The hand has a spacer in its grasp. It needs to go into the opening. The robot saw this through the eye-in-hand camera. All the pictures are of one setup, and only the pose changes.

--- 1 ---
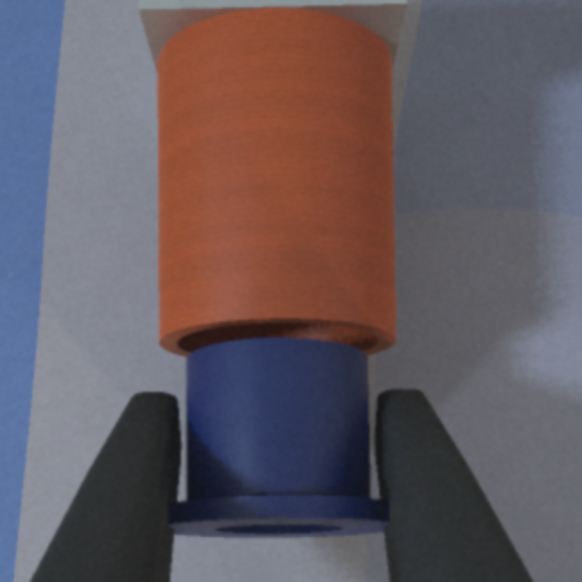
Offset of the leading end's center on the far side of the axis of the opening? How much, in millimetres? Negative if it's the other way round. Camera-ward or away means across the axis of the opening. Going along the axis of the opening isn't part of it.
0.0
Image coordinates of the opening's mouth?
(277, 344)
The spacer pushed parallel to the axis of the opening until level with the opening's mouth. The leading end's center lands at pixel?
(276, 344)

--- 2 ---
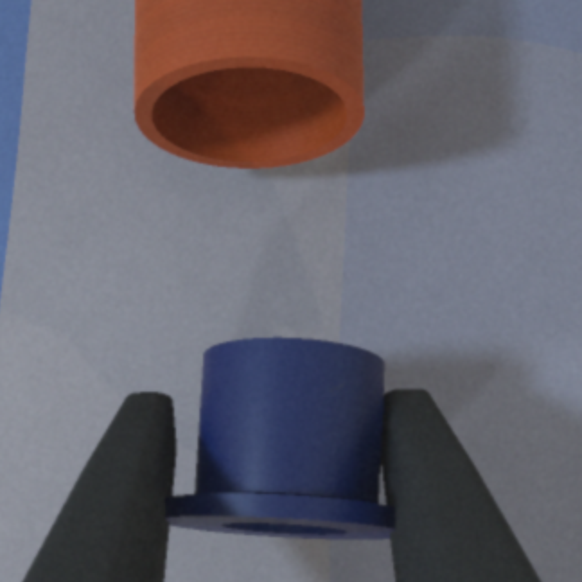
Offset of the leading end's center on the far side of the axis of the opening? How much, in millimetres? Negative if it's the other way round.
-0.3
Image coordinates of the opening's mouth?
(249, 119)
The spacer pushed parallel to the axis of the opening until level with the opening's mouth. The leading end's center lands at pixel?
(290, 117)

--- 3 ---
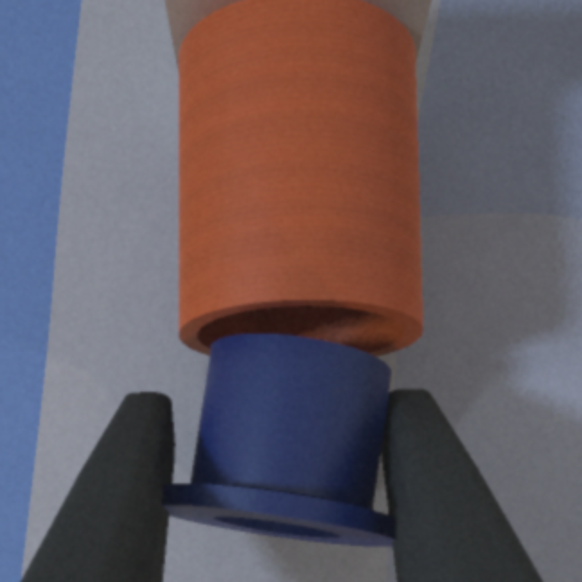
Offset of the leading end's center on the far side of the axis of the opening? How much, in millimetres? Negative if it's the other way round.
3.1
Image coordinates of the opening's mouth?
(300, 336)
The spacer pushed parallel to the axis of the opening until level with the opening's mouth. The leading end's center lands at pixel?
(300, 344)

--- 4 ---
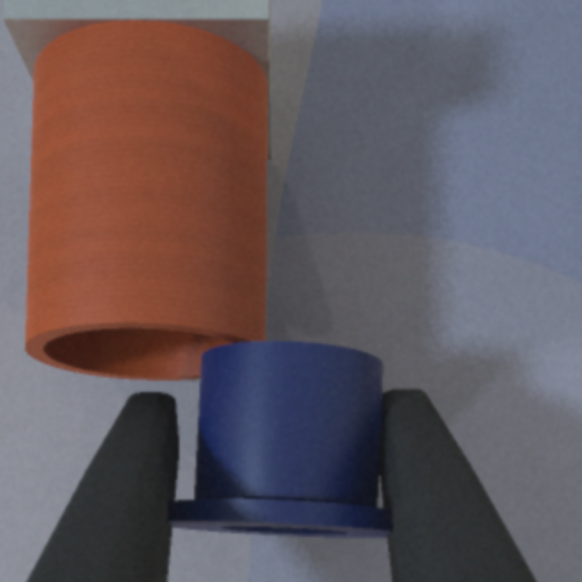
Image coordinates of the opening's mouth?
(146, 355)
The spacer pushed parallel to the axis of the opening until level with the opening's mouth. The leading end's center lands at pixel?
(292, 357)

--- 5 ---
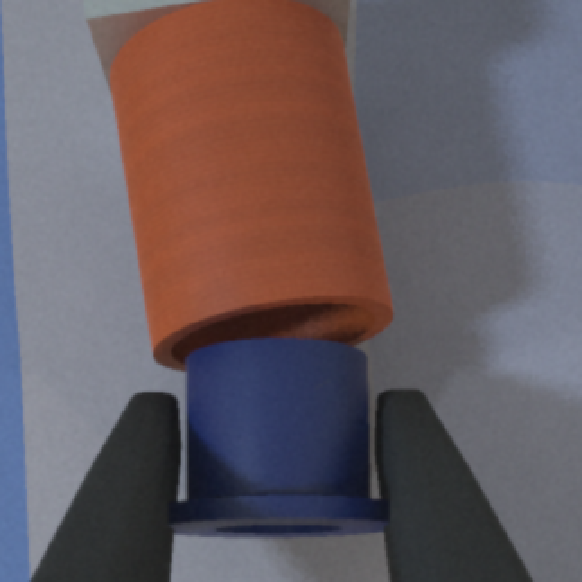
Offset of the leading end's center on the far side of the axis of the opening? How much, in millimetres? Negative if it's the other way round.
3.0
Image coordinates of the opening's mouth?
(273, 338)
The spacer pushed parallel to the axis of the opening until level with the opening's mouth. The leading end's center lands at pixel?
(274, 346)
